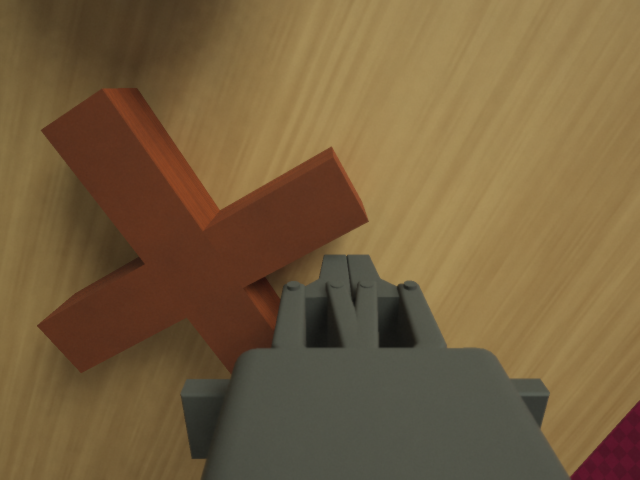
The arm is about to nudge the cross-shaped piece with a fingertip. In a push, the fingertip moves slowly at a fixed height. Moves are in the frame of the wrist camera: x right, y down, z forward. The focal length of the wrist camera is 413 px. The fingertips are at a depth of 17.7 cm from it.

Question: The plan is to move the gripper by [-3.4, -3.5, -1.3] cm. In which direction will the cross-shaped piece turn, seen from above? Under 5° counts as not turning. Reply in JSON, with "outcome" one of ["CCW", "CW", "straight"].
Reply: {"outcome": "CCW"}

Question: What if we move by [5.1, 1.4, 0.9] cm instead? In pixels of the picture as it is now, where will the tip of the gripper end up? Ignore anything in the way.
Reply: [458, 308]
